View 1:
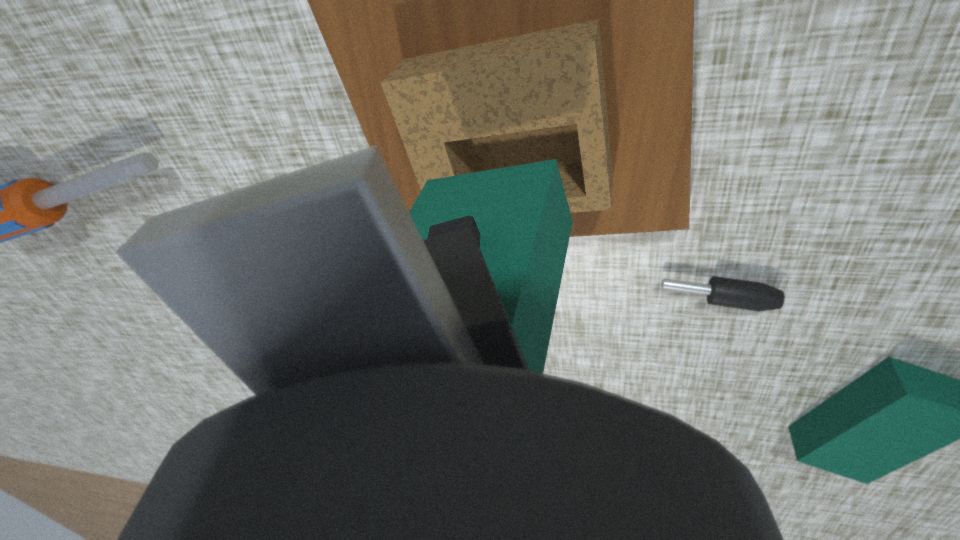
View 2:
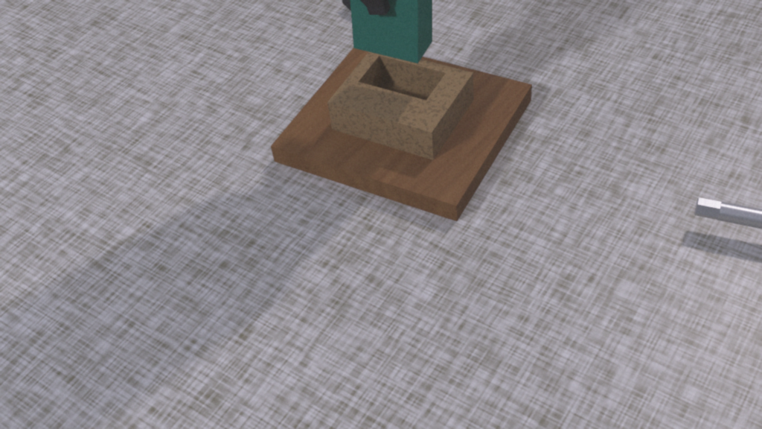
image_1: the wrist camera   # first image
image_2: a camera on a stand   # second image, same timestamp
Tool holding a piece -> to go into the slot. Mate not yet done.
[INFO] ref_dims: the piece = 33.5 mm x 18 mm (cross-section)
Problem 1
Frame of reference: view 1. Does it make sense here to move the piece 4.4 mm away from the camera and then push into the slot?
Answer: No. Swing the piece's tail end 3 degrees towards the camera, pivoting on its tip. Roll it 4 degrees clockwise, as seen from its tail end. Then make that move, and push it straight in.
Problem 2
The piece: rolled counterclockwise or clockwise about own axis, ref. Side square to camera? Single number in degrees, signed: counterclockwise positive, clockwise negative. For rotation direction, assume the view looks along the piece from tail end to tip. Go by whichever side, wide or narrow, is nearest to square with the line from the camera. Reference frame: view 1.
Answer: 34
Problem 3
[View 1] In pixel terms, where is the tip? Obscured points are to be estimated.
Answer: [499, 199]
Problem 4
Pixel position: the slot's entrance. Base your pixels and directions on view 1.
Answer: [515, 169]
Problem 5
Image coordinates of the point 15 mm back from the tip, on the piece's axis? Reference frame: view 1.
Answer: [485, 237]
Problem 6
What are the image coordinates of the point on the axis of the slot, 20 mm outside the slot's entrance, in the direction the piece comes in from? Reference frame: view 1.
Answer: [502, 208]
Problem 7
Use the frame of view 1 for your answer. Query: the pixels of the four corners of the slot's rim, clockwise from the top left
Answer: [443, 142], [576, 123], [586, 196], [464, 207]
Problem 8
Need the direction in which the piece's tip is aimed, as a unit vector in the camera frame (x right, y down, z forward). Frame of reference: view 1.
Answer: [0.25, -0.69, 0.68]
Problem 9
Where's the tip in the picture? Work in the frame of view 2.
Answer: [392, 45]
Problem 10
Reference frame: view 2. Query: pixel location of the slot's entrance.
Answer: [401, 77]
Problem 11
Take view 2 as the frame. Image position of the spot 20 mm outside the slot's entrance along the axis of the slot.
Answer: [399, 45]
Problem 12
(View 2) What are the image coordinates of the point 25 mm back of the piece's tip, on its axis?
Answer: [391, 1]
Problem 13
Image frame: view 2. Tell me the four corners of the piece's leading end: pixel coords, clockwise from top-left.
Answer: [369, 29], [430, 43], [417, 63], [354, 48]
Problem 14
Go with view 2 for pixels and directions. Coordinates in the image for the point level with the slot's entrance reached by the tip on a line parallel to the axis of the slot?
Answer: [396, 82]
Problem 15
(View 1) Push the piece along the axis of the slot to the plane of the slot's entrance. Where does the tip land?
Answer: [514, 155]
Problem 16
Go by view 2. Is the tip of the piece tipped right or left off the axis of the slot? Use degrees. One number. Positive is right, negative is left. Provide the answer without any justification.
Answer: -3
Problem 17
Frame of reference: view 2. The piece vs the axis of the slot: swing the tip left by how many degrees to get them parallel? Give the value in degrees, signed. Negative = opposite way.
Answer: -3
